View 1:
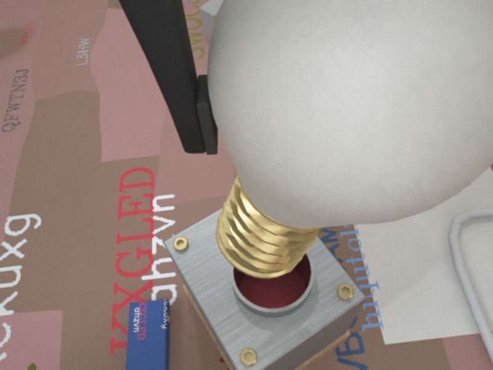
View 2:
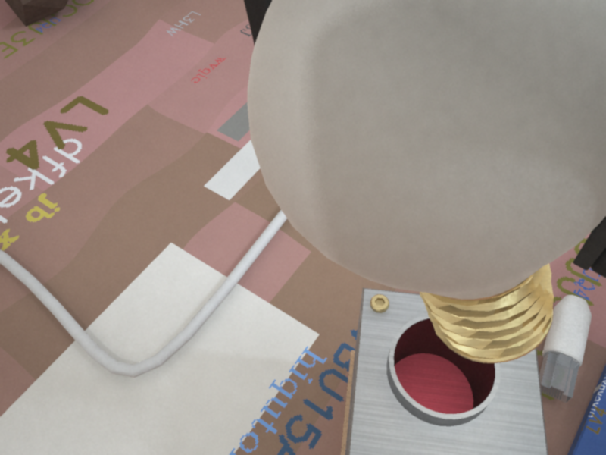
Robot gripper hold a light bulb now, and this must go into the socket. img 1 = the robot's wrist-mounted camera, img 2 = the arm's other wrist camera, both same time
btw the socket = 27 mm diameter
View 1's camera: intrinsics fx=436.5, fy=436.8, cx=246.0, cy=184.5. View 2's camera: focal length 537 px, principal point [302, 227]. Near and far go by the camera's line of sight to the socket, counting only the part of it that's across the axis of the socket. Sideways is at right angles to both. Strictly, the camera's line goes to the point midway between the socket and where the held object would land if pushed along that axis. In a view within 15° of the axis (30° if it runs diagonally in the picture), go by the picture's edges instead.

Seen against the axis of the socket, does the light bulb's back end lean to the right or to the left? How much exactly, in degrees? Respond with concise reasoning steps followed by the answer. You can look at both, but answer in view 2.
Lower end at [491, 312]
50 mm back along its center line: [446, 146]
If it were straight, that would be at [579, 156]
The difference has a component of 122.9 px to the left
At about 6.86 px/mm, that's 122.9 / 6.86 = 17.9 mm
Its back end leans asin(17.9 / 50) = 21° that way, so its lower end points to the right
Final answer: 21 degrees left
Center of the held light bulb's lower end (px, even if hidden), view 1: [257, 239]
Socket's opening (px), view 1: [271, 269]
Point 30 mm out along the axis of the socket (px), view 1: [271, 232]
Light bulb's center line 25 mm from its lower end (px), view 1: [290, 185]
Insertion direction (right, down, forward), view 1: [0.06, 0.52, 0.85]
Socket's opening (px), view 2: [444, 363]
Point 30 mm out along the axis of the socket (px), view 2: [468, 313]
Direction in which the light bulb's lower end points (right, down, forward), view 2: [0.38, 0.63, 0.68]
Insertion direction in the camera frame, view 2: [0.03, 0.58, 0.81]
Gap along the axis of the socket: 31.3 mm
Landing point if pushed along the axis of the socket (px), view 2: [461, 365]
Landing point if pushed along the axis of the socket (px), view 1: [260, 277]
